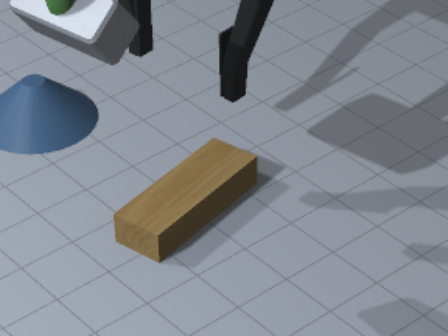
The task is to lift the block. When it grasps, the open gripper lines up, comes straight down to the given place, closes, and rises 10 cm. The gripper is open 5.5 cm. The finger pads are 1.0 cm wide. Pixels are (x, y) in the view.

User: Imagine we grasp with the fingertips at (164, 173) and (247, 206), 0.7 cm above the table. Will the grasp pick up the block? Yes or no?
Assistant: Yes
